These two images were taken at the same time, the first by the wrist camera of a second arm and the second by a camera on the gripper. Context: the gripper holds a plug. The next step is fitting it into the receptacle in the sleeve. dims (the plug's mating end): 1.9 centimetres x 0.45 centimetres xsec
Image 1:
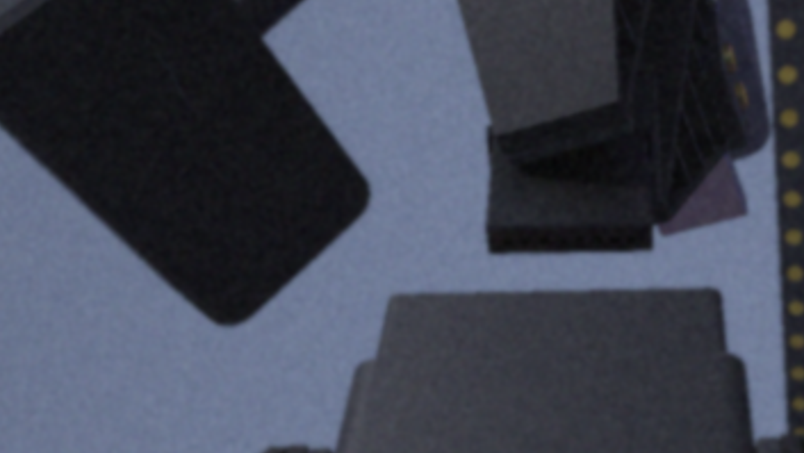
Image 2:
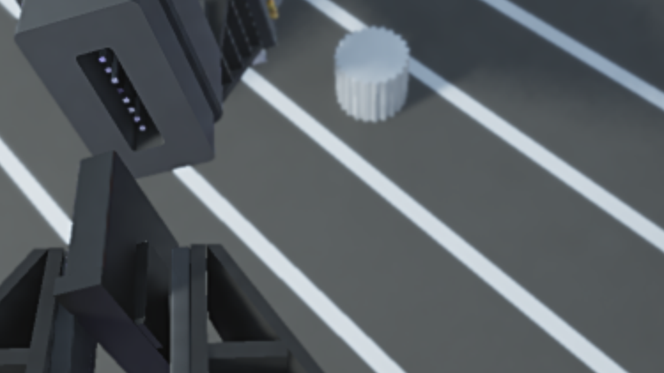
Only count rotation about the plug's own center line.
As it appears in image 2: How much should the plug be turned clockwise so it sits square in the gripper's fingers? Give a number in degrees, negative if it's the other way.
20
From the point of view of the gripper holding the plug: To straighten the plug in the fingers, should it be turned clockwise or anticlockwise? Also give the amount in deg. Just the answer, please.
Clockwise, 20°
